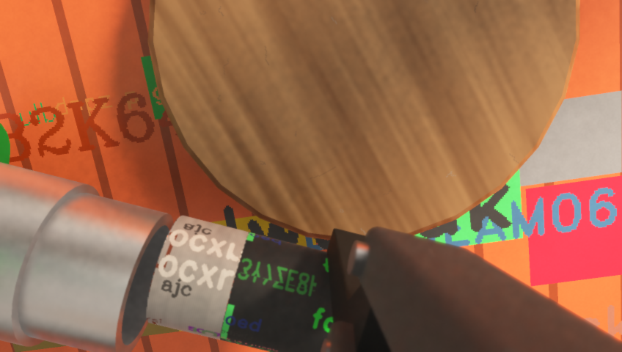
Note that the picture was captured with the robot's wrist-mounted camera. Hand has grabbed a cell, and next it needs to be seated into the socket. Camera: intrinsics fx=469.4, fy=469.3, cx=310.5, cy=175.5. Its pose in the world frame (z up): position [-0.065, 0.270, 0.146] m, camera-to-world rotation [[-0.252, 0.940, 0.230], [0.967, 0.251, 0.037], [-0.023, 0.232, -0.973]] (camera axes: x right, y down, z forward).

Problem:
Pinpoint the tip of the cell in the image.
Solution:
[166, 267]
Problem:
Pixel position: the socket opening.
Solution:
[148, 283]
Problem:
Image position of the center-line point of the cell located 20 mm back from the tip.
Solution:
[247, 287]
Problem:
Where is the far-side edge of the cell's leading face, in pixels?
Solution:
[174, 270]
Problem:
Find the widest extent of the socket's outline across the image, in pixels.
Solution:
126
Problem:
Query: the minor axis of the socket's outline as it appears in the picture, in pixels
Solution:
28
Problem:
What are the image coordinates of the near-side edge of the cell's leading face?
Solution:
[155, 263]
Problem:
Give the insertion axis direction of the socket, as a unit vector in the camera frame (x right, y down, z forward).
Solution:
[-0.97, -0.25, -0.04]
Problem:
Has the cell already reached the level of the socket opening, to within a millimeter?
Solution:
no
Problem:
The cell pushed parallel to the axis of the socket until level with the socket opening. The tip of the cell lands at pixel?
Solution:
[154, 264]
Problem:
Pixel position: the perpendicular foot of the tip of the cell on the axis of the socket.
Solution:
[160, 286]
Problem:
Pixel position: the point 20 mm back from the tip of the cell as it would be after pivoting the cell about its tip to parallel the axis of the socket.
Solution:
[247, 287]
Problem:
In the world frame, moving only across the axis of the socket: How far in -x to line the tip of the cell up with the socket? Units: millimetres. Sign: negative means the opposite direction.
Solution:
-3.9
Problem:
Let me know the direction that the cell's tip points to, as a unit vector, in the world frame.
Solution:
[-0.01, -1.00, 0.01]
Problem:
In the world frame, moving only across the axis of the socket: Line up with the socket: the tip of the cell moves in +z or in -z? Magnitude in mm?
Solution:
2.3 mm +z
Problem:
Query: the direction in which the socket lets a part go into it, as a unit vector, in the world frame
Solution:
[0.00, -1.00, 0.00]
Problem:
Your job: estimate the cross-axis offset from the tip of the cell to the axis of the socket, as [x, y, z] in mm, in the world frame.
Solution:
[3.9, 0.0, 2.3]
